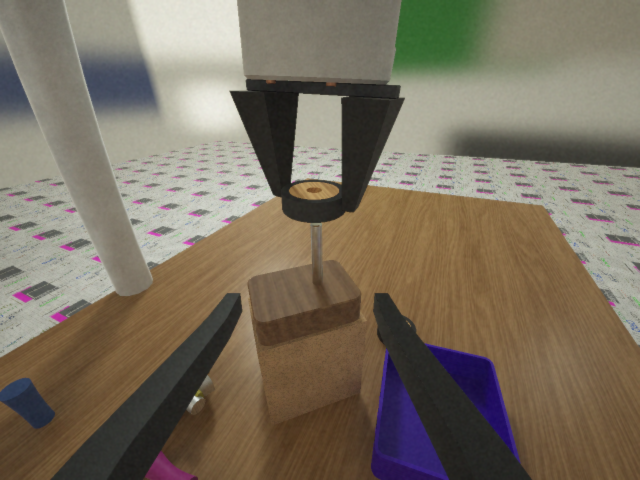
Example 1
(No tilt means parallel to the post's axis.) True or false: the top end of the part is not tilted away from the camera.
True
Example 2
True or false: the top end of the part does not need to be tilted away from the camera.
False
